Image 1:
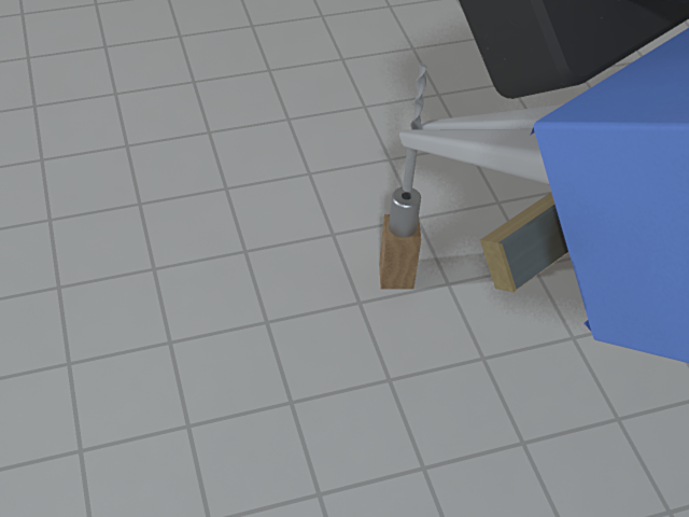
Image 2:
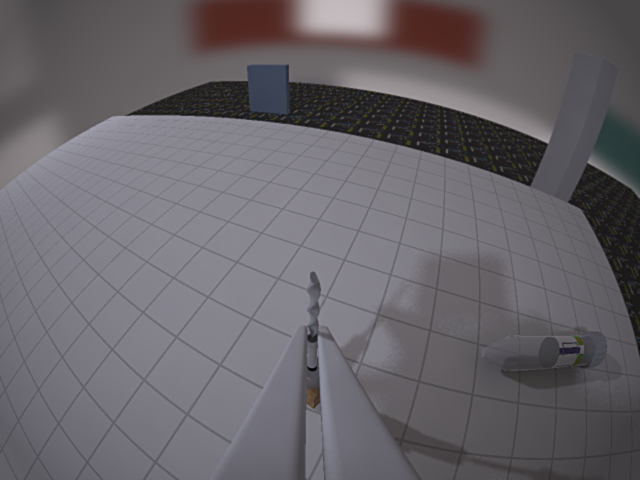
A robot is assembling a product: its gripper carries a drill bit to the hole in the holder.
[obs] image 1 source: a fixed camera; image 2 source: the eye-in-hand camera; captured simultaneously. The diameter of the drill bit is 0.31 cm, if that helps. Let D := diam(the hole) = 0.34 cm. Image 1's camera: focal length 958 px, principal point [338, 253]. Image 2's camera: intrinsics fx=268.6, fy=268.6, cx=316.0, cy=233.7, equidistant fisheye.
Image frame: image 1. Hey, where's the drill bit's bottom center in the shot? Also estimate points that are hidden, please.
[407, 189]

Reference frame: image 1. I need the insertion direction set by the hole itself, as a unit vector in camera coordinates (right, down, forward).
[-0.04, 0.66, 0.75]

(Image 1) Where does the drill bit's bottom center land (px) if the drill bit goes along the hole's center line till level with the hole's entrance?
[406, 196]

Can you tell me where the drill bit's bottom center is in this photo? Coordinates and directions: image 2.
[312, 364]

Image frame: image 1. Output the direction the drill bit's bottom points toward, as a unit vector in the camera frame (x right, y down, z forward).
[-0.04, 0.66, 0.75]

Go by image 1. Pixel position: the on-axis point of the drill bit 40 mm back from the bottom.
[420, 88]

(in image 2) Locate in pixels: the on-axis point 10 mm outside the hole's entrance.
[312, 357]

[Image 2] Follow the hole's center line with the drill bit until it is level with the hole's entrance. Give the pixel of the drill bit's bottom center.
[311, 367]

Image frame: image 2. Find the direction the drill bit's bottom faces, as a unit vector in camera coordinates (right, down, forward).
[-0.02, 0.74, 0.67]

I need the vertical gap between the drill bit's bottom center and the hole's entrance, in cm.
0.3 cm

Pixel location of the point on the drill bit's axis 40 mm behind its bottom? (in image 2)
[313, 301]

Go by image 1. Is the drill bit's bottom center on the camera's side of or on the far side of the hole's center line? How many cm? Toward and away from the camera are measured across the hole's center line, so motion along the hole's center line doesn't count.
0.0 cm

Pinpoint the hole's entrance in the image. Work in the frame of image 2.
[312, 367]

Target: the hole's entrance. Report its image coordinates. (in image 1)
[406, 196]

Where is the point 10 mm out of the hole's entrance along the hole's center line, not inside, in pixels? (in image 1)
[409, 173]

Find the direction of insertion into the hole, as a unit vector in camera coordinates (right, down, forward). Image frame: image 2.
[-0.02, 0.74, 0.67]

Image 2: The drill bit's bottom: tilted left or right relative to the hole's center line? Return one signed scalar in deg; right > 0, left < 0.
0

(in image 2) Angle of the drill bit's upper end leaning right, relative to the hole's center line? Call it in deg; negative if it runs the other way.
0
